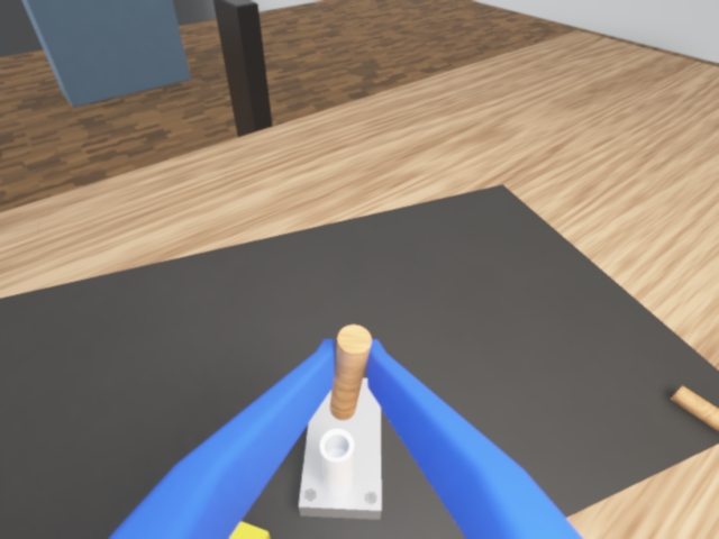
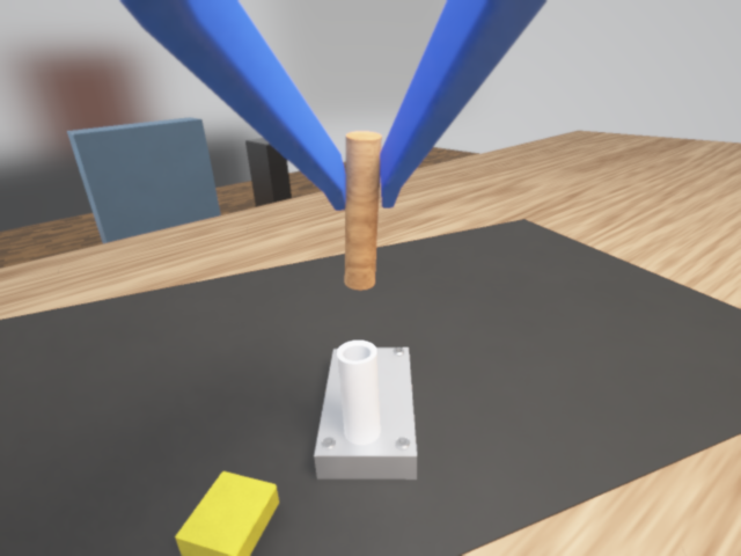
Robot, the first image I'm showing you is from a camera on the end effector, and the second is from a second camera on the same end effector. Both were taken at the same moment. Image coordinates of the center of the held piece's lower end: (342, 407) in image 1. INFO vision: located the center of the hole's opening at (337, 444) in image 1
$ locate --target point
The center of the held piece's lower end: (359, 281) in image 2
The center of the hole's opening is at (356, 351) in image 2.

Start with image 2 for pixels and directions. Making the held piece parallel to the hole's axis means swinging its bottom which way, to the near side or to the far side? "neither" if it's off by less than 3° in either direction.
near side

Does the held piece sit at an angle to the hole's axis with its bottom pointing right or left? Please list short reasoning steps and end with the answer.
Bottom at (359, 281)
50 mm back along its center line: (363, 146)
If it were straight, that would be at (351, 143)
The difference has a component of 11.8 px right
At about 3.12 px/mm, that's 11.8 / 3.12 = 3.8 mm
Its tail end leans asin(3.8 / 50) = 4° that way, so its bottom points left
Final answer: left

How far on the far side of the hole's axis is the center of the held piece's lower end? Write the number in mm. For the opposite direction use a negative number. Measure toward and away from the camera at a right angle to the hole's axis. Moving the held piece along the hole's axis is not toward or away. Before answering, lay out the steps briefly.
Image 2: bottom at (359, 281), hole at (356, 351)
Image 1: bottom at (342, 407), hole at (337, 444)
Let g be the gap along the axis, d the offset away from image 2's camera, and s the offset to the right in image 2
s ≈ 2.9 mm
In image 2 it looks 25.6 mm out along the axis: 0.83 g + 0.56 d - 0.01 s = 25.6
In image 1 it looks 14.6 mm out along the axis: 0.43 g + 0.9 d = 14.6
Solving: g = 29.4 mm, d = 2.2 mm
Final answer: 2.2

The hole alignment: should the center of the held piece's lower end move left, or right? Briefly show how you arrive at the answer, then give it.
Bottom at (359, 281), hole at (356, 351)
Gap along the axis ≈ 29.6 mm
Pushed straight in, it lands at (363, 348)
Its miss has a component of 7.3 px right
Scale that way ≈ 2.51 px/mm
Offset = 7.3 / 2.51 = 2.9 mm
Final answer: left

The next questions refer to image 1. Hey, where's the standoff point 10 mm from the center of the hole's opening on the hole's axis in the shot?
(336, 434)

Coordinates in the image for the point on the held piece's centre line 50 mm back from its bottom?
(353, 344)

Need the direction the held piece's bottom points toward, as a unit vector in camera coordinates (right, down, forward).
[-0.09, 0.66, 0.75]

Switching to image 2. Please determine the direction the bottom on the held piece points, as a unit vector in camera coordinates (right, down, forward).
[-0.03, 0.86, 0.52]

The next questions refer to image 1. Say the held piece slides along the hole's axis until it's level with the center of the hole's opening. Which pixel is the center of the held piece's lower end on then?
(343, 440)
